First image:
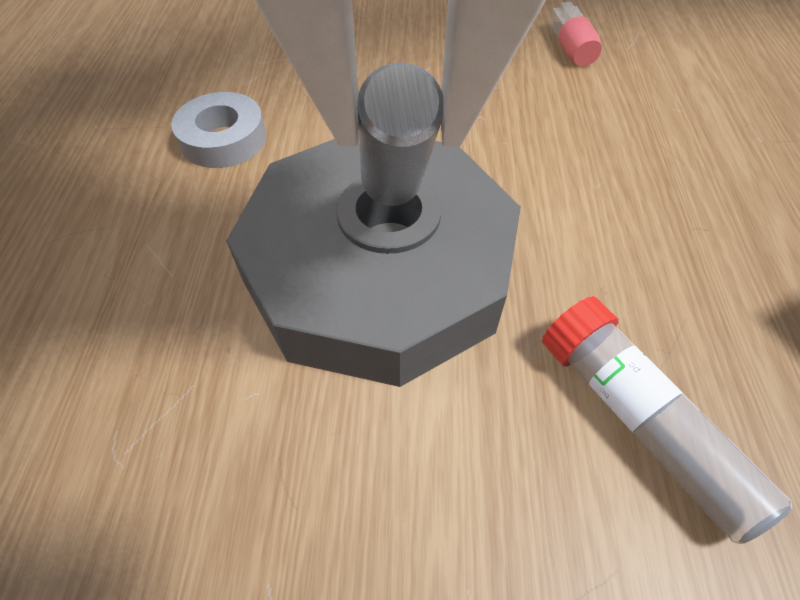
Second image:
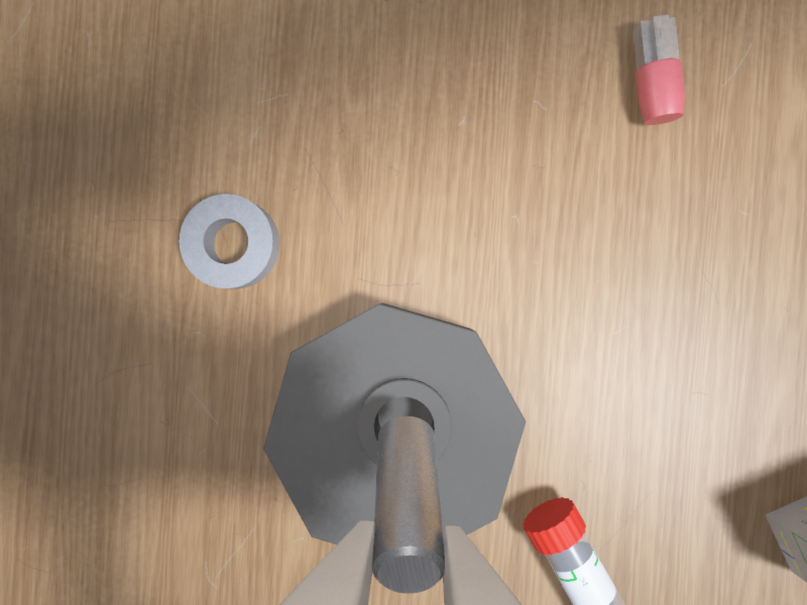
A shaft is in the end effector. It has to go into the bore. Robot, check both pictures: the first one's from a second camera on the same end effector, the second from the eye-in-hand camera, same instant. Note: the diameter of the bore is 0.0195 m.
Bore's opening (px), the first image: x=388, y=207
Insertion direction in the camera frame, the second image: [0.03, -0.01, 1.00]
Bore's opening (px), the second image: x=404, y=427
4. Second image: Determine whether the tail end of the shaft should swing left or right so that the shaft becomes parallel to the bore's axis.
Left
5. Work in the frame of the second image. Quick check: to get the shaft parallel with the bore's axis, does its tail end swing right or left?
Left
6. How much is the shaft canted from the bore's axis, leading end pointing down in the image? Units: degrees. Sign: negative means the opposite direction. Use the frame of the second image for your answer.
-29
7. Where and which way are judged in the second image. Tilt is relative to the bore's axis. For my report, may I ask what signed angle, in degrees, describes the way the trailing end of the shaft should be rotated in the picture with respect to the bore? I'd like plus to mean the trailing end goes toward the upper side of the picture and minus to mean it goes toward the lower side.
+29°
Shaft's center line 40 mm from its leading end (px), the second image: x=408, y=556
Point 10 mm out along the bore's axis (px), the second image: x=403, y=435
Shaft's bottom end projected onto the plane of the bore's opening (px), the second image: x=407, y=425
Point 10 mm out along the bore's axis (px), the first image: x=388, y=181
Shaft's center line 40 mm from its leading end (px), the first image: x=400, y=112
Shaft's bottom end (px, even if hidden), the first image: x=391, y=177
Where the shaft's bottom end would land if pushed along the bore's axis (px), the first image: x=392, y=205
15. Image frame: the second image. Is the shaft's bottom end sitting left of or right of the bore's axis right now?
Right
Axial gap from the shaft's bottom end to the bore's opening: 11.0 mm
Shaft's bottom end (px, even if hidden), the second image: x=406, y=434
